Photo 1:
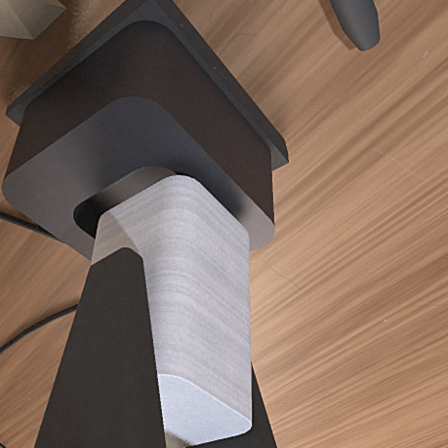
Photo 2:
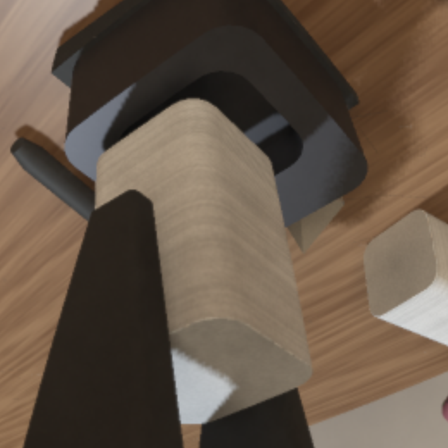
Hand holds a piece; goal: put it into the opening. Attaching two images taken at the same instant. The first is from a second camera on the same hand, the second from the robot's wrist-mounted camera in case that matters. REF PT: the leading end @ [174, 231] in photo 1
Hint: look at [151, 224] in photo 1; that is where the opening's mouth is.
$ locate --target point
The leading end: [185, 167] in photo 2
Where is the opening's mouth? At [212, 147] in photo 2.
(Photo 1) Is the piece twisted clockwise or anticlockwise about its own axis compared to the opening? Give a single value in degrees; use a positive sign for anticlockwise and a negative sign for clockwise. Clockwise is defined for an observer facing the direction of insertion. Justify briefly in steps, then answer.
Across its leading end, its midline runs from [130, 253] to [223, 206]
Matched to the opening, that would run from [130, 253] to [223, 206]
So it's rolled about 0°
Answer: 0
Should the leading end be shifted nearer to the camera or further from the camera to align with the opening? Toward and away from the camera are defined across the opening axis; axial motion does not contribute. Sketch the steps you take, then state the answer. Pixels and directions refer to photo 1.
Photo 1: leading end at [174, 231], opening at [151, 224]
Photo 2: leading end at [185, 167], opening at [212, 147]
Let g be the gap along the axis, d the offset away from photo 1's camera, and s the offset to the right in photo 1
s ≈ 6.2 mm
In photo 1 it looks 1.0 mm out along the axis: 0.75 g + 0.66 d - 0.02 s = 1.0
In photo 2 it looks 3.7 mm out along the axis: 0.67 g - 0.73 d - 0.15 s = 3.7
Solving: g = 3.9 mm, d = -2.7 mm
Answer: Further
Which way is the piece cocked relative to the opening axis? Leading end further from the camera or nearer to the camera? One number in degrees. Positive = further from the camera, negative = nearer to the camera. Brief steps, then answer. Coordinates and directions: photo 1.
If it were straight, the piece would be seen about 49° from end-on
It's seen about 48° from end-on
Its back end leans 49 - 48 = 1° nearer to the camera, so its leading end points further from the camera
Answer: 1
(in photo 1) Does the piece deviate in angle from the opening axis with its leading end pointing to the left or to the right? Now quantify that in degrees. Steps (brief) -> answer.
Leading end at [174, 231]
30 mm back along its center line: [166, 326]
If it were straight, that would be at [166, 328]
The difference has a component of 0.7 px to the left
At about 4.27 px/mm, that's 0.7 / 4.27 = 0.2 mm
Its back end leans asin(0.2 / 30) = 0° that way
Answer: 0°
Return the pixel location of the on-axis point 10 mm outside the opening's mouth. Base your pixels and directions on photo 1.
[148, 253]
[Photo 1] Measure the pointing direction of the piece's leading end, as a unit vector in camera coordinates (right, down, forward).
[0.07, -0.82, 0.57]
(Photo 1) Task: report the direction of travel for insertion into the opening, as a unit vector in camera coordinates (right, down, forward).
[0.06, -0.83, 0.56]
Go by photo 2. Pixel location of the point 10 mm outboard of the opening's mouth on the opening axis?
[216, 177]
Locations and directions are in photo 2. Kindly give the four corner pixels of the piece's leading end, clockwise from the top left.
[84, 165], [196, 88], [282, 170], [176, 232]
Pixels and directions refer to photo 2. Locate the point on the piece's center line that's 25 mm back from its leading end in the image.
[193, 254]
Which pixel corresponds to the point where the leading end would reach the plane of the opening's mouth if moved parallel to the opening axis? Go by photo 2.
[184, 155]
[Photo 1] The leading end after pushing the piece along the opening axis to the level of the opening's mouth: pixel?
[175, 220]
